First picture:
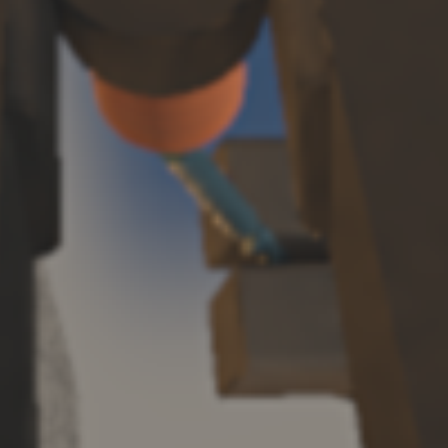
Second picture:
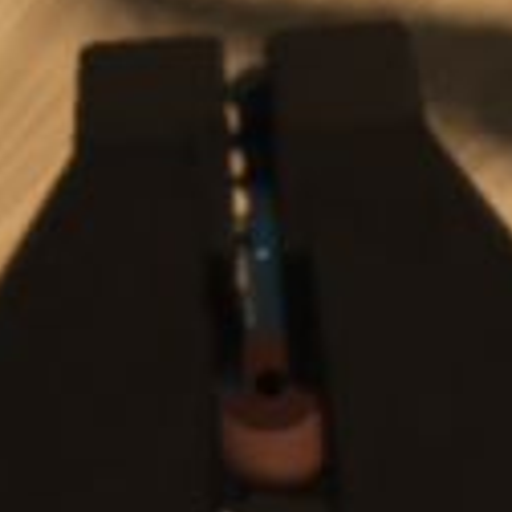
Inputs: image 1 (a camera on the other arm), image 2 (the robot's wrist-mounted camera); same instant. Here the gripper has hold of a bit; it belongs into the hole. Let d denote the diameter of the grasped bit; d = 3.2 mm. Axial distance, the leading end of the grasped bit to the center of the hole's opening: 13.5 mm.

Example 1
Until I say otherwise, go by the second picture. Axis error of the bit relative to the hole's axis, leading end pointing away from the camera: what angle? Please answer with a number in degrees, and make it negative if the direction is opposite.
+13
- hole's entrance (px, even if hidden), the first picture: (168, 81)
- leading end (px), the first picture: (174, 143)
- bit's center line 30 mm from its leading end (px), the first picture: (254, 238)
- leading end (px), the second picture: (265, 319)
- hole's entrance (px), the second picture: (269, 383)
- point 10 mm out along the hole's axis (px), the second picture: (266, 336)
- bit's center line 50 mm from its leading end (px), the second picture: (246, 108)
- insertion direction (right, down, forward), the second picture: [0.06, 0.61, 0.79]
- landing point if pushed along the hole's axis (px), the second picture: (270, 383)
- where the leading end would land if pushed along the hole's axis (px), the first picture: (169, 81)
